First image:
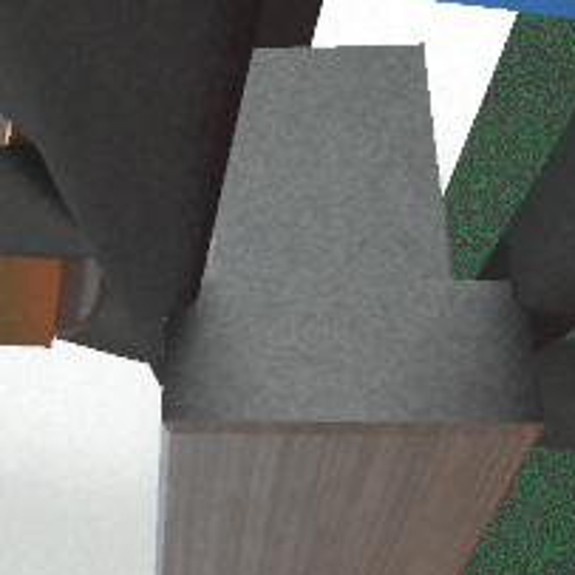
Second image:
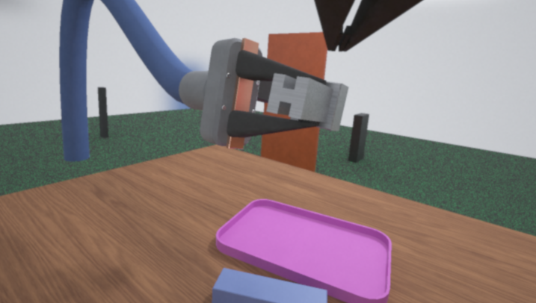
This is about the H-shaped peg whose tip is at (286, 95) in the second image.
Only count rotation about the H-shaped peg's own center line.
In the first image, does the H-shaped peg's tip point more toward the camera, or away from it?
Away

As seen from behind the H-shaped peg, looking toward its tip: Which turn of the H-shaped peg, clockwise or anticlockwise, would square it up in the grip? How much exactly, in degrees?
3 deg clockwise

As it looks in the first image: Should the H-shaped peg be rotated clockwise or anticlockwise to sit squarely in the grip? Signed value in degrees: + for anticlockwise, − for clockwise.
-3
